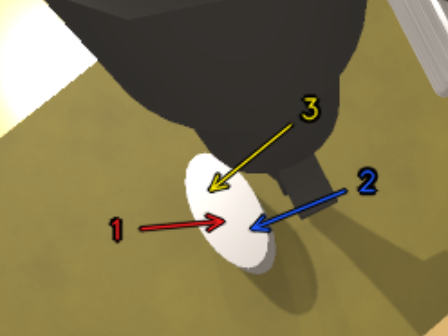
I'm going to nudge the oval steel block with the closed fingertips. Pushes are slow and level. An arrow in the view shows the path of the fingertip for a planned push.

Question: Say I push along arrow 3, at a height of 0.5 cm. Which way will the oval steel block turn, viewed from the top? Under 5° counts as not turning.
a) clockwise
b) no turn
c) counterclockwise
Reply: c
